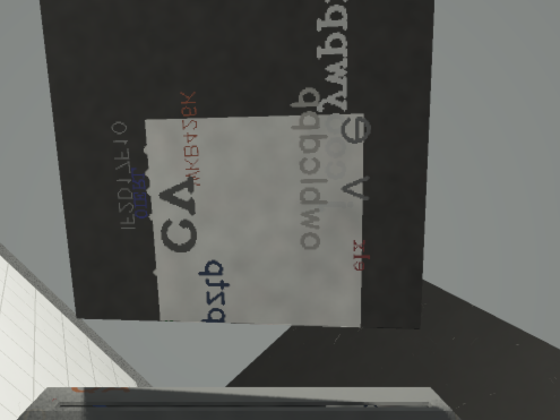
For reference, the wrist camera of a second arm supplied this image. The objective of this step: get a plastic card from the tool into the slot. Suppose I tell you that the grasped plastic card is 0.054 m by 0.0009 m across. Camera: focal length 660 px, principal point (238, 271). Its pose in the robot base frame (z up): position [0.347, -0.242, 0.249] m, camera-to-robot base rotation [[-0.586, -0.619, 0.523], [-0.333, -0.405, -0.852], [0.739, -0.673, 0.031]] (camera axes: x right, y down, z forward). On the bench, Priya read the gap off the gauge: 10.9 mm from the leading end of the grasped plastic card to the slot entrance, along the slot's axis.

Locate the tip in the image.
(240, 323)
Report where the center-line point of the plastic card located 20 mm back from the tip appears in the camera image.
(235, 195)
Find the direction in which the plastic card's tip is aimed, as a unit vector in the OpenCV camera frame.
[0.04, 0.96, 0.29]
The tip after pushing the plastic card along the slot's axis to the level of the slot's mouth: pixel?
(240, 390)
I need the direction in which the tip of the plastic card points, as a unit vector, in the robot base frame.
[-0.47, -0.64, -0.61]
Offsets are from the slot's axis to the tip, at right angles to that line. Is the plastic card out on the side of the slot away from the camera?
Yes
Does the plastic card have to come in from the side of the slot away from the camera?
Yes
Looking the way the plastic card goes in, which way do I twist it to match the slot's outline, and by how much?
Counterclockwise, 11°
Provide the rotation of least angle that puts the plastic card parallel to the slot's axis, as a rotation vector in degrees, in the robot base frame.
[7, 1, -7]
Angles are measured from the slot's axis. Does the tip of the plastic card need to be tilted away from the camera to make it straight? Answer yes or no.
no
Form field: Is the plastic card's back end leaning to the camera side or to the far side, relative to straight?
The back end leans 9° to the camera side.
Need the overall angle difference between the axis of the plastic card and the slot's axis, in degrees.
10
